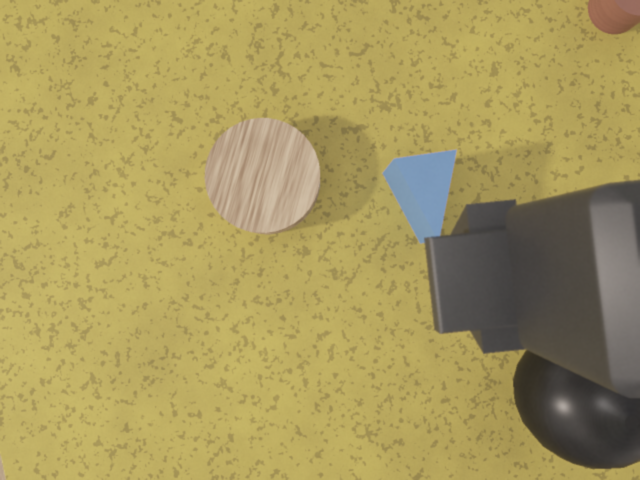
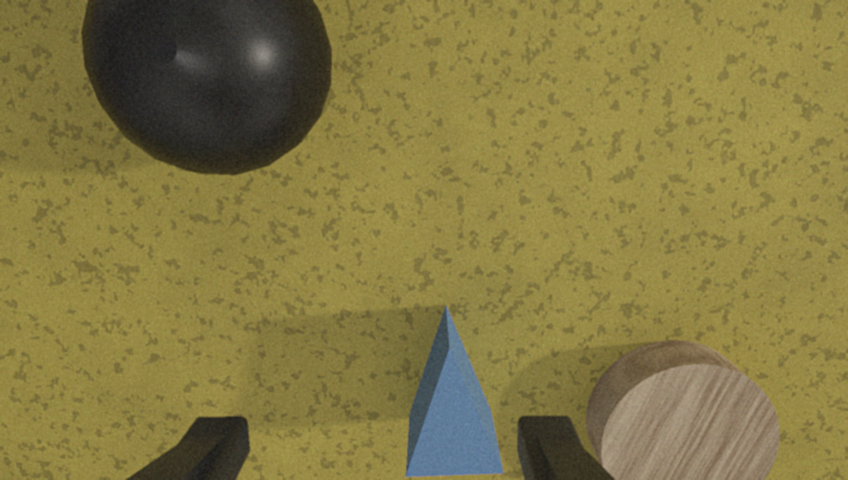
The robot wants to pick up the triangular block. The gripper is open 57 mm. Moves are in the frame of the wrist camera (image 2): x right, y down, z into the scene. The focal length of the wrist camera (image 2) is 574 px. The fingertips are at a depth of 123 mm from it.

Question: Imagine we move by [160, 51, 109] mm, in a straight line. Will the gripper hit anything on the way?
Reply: Yes.

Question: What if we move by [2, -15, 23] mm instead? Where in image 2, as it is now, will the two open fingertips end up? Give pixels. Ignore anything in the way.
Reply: [287, 344] and [511, 343]

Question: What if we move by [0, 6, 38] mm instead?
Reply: [290, 408] and [495, 408]

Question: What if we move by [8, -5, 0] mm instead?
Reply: [289, 410] and [555, 410]

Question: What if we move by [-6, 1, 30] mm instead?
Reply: [259, 400] and [474, 400]

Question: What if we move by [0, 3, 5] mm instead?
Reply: [256, 440] and [513, 439]

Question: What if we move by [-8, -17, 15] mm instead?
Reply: [235, 341] and [472, 341]
